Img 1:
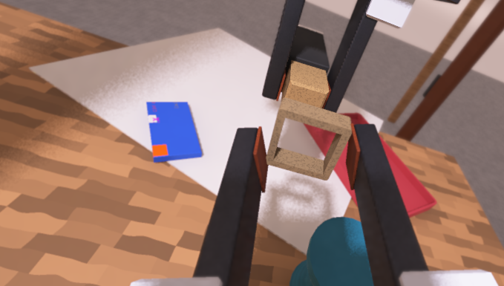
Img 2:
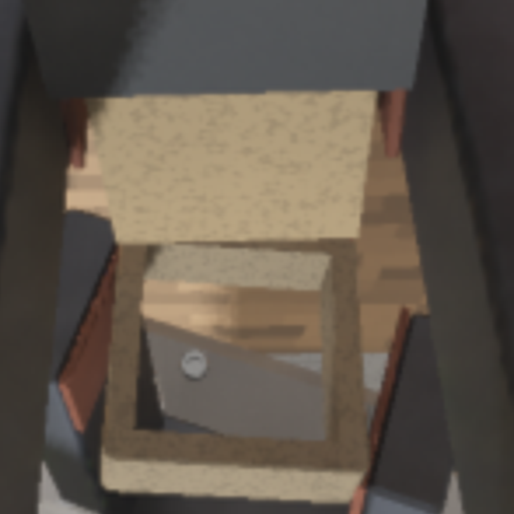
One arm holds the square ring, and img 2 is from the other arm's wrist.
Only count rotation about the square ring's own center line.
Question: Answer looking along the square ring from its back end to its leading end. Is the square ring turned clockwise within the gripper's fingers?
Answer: yes
